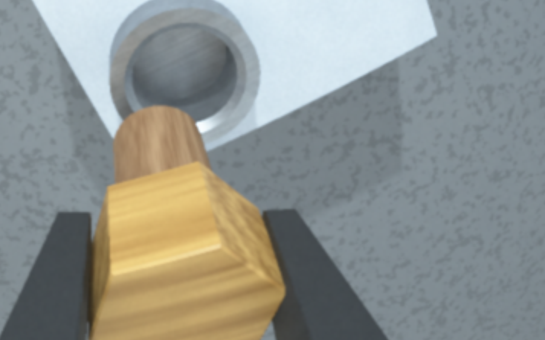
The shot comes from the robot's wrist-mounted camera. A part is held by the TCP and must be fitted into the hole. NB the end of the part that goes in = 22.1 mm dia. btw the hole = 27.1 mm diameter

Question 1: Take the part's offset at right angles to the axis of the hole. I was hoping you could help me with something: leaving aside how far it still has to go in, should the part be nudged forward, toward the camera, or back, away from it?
forward
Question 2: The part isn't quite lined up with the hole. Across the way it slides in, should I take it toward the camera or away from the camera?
toward
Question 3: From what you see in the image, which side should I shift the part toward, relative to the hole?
The right
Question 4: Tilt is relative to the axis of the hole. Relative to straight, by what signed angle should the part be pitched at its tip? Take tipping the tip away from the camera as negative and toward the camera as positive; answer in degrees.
-2°
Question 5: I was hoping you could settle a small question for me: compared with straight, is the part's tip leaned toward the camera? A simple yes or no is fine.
Yes
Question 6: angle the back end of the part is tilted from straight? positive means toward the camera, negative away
-2°
